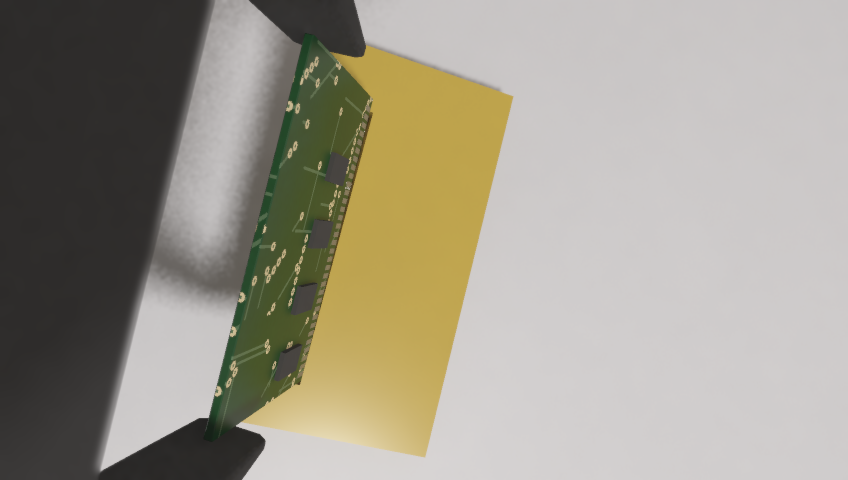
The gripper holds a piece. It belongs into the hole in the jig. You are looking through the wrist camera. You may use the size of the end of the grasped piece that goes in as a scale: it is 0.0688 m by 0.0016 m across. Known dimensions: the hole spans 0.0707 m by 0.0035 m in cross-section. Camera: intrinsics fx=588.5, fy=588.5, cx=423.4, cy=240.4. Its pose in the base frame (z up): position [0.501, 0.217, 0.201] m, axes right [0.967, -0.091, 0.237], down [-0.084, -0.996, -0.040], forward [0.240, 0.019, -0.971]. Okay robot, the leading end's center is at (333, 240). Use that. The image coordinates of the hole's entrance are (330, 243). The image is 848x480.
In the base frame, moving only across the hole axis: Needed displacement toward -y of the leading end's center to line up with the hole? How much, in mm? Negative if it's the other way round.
0.6
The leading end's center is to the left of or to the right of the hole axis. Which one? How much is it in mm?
right, 0.1 mm
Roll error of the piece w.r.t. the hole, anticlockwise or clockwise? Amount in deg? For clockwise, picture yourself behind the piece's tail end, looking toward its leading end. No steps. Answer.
0°
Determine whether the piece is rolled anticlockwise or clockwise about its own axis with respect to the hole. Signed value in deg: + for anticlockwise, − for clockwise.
0
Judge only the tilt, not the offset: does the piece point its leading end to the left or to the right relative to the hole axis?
right
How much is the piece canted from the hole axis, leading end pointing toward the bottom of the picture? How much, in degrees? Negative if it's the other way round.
-2
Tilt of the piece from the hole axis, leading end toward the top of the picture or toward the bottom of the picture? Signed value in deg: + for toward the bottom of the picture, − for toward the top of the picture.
-2
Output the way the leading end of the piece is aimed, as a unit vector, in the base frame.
[0.37, 0.01, -0.93]
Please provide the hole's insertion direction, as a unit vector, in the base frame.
[0.00, 0.00, -1.00]
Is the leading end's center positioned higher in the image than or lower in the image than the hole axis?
higher
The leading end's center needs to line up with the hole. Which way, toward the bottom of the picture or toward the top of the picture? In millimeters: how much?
down, 0.6 mm
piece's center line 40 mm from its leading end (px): (266, 239)
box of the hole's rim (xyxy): [285, 108, 373, 385]
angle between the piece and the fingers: 0°
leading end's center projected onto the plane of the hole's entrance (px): (331, 241)
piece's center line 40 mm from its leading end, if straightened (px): (354, 230)
